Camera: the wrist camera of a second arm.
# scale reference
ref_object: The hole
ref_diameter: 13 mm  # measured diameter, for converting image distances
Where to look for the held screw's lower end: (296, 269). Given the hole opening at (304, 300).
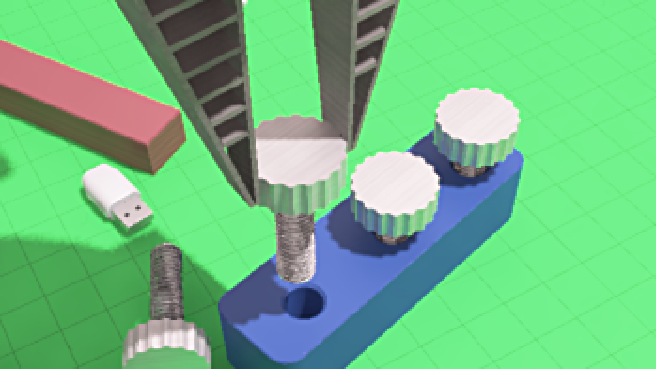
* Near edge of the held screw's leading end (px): (296, 284)

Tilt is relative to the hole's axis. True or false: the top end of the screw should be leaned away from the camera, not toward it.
False

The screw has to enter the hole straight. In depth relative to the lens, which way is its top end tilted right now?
Away from the lens
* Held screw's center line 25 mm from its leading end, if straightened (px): (292, 216)

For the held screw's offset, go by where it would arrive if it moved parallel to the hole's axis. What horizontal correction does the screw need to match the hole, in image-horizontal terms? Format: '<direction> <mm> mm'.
right 2 mm

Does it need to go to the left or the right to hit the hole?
right

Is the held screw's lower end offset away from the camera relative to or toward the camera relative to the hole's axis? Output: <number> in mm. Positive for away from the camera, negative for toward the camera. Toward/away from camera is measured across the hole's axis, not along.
-1
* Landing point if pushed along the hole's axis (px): (298, 304)
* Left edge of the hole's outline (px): (284, 302)
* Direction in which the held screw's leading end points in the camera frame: [0.03, 0.67, 0.74]
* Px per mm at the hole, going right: 3.1
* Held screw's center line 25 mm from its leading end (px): (294, 213)
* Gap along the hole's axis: 18 mm
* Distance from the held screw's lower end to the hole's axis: 2 mm
